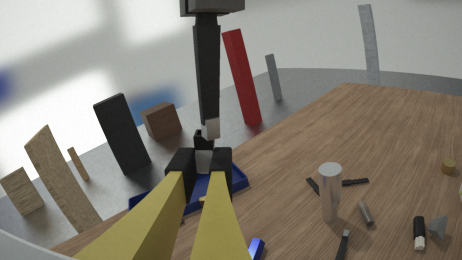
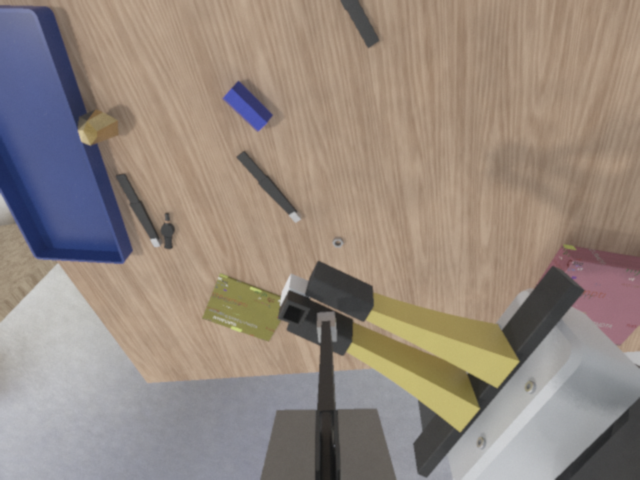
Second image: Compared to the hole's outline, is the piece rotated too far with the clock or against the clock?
against
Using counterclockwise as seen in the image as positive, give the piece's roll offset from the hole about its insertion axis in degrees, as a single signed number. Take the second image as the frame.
31
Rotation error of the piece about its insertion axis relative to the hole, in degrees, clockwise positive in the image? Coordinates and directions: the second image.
-31
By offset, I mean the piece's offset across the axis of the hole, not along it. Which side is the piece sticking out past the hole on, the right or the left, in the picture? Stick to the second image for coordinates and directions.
right
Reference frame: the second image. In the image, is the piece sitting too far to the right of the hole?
Yes
